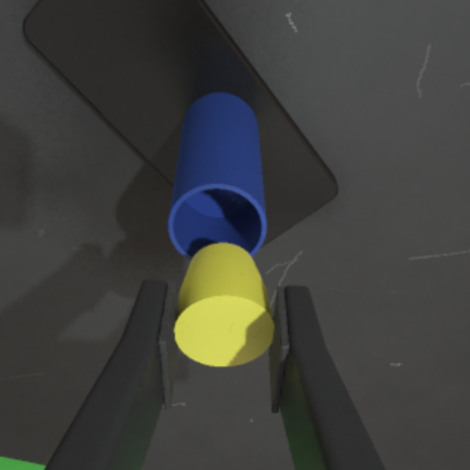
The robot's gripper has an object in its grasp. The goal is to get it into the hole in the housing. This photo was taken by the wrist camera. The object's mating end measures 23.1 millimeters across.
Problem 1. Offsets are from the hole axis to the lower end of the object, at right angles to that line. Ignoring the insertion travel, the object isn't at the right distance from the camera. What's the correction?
Bring it closer to the camera.

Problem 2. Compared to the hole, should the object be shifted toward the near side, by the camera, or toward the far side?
Toward the near side, 10.3 mm.

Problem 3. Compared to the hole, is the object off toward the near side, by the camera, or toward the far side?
Toward the far side, 10.3 mm.

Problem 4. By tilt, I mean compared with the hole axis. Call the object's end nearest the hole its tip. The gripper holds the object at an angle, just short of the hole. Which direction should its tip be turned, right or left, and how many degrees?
Right, 2 degrees

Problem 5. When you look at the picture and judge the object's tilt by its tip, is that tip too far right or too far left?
The tip is too far left.

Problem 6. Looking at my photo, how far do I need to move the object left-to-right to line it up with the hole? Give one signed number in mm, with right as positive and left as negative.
-1.5 mm

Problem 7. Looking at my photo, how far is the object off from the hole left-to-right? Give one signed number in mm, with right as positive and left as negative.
+1.5 mm
